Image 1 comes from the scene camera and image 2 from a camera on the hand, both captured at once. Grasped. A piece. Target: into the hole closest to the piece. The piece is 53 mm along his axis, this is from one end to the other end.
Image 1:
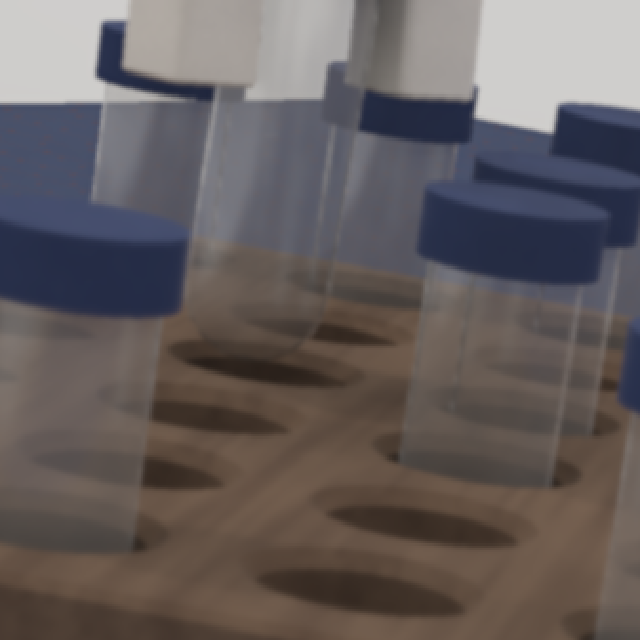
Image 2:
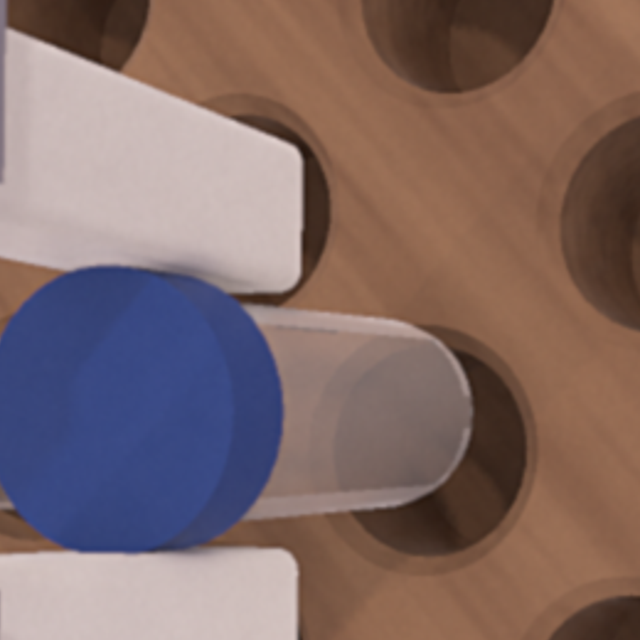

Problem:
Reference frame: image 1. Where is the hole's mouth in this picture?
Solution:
x=267, y=363

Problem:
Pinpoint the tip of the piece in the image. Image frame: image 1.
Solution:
x=244, y=358

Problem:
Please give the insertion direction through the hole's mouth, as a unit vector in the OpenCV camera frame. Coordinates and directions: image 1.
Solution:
[-0.17, 0.95, 0.25]

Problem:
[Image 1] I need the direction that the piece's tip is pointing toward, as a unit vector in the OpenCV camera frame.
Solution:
[-0.19, 0.96, 0.22]

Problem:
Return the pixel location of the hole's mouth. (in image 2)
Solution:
x=420, y=450

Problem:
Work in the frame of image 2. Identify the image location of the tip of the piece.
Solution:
x=417, y=413

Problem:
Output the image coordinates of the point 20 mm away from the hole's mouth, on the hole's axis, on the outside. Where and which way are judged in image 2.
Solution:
x=324, y=445

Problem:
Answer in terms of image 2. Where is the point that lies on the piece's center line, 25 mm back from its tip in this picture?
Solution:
x=294, y=412

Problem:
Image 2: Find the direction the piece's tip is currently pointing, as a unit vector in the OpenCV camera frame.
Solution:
[0.38, -0.04, 0.93]

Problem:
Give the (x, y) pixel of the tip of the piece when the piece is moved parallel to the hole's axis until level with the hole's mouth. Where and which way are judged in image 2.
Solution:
x=419, y=413

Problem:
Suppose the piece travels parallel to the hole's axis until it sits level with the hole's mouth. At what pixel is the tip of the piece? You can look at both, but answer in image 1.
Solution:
x=244, y=363

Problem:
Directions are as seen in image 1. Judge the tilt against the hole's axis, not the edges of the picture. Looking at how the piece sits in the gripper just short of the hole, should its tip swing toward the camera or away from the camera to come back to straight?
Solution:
Its tip should swing 2° away from the camera.

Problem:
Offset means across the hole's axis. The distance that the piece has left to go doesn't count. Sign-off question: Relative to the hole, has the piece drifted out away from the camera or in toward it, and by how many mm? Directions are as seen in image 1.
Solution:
In toward the camera, 2.2 mm

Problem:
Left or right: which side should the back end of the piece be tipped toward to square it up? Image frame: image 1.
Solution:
Left

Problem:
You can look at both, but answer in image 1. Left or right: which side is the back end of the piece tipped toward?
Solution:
Right
